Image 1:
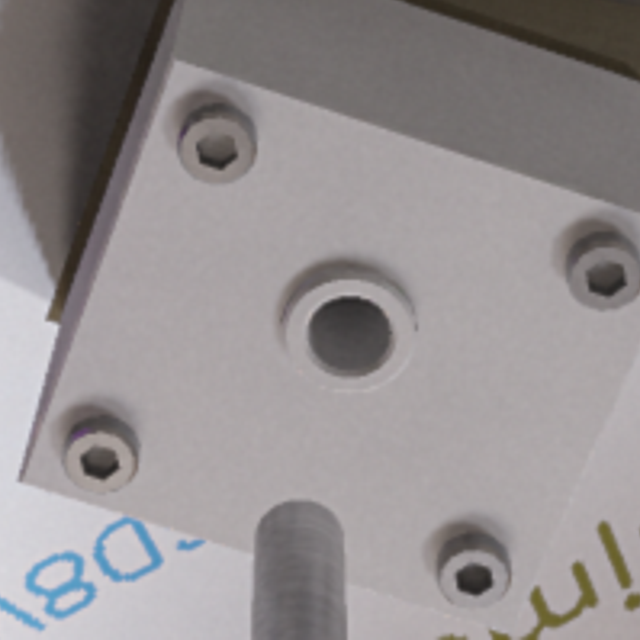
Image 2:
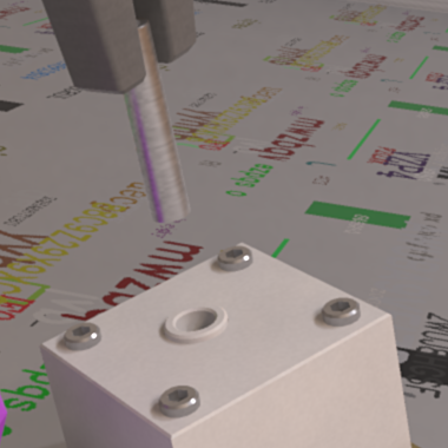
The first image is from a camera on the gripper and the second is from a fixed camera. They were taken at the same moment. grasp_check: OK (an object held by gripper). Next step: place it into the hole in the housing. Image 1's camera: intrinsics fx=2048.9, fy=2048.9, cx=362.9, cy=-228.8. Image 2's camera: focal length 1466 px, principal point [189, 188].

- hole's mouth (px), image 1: [349, 335]
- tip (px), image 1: [299, 539]
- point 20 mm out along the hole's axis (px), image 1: [347, 493]
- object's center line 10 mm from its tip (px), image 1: [298, 634]
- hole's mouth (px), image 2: [194, 319]
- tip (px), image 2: [170, 213]
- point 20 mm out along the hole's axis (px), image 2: [171, 209]
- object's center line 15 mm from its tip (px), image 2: [150, 123]
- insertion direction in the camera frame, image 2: [0.19, 0.89, 0.42]
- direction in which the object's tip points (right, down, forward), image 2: [0.20, 0.90, 0.38]
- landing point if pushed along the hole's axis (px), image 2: [196, 332]
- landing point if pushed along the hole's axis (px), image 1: [307, 366]
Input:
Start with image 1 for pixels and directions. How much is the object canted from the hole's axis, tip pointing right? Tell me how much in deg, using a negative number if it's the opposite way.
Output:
-2
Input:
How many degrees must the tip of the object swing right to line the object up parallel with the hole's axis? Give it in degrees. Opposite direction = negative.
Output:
2
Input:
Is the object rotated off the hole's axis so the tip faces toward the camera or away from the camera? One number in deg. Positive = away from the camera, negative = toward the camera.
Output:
2
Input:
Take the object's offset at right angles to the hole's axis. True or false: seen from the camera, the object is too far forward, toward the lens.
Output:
False
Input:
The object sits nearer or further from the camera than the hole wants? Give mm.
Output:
Further, 2.8 mm.
